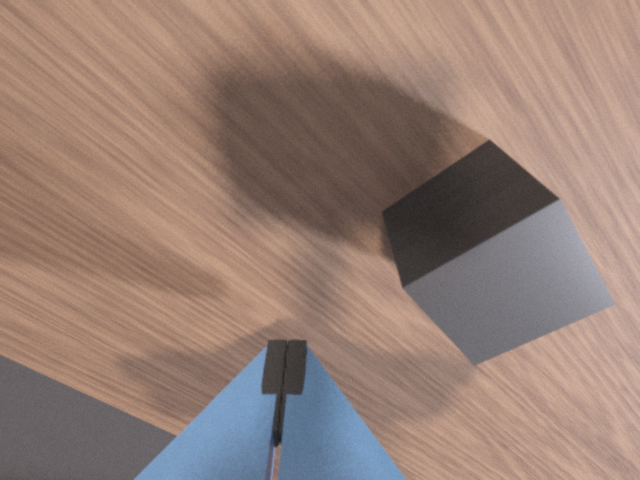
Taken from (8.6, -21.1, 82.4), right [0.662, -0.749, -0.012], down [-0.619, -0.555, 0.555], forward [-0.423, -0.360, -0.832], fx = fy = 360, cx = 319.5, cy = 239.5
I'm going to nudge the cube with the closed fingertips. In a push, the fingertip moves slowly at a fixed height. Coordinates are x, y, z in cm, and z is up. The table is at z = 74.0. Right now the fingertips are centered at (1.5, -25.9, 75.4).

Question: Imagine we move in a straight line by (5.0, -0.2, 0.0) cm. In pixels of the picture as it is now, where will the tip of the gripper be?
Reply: (425, 249)

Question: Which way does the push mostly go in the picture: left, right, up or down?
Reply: right

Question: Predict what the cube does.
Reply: It slides, and turns clockwise by about 10° (seen from above).

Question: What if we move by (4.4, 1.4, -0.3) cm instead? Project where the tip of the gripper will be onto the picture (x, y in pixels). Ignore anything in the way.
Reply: (362, 218)
